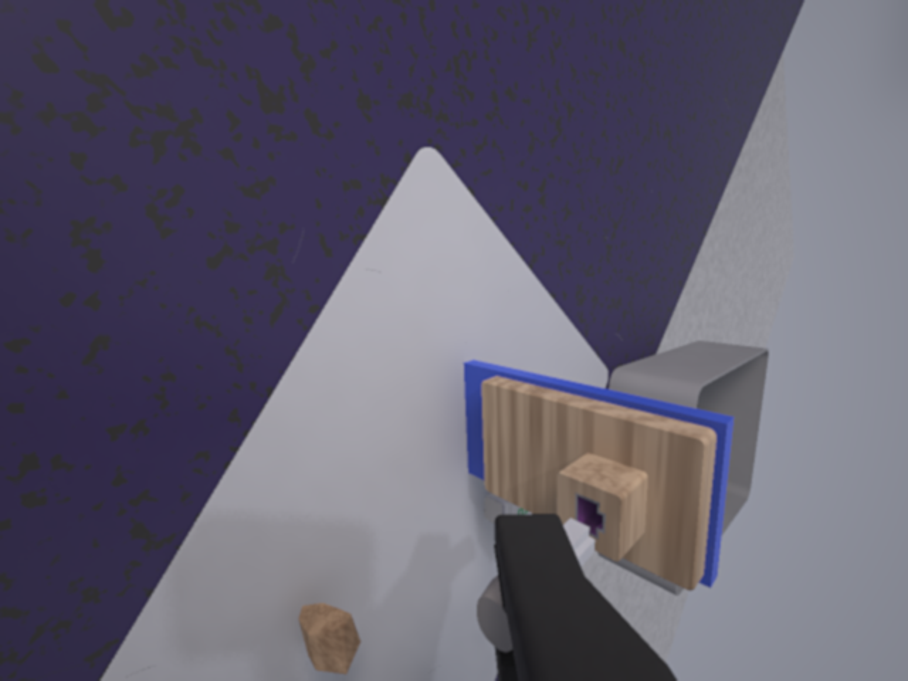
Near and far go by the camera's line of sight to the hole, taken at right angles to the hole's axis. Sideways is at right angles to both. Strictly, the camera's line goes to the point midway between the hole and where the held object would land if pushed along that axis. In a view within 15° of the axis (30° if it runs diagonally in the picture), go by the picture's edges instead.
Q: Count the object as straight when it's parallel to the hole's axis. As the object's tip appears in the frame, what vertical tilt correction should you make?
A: Tip tilted down

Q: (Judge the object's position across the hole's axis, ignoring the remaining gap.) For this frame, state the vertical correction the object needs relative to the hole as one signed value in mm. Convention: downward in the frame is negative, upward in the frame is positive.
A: +3.2 mm

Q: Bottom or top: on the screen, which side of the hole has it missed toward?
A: bottom

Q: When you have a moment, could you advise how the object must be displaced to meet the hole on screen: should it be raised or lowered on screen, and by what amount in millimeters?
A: Raised, 3.2 mm
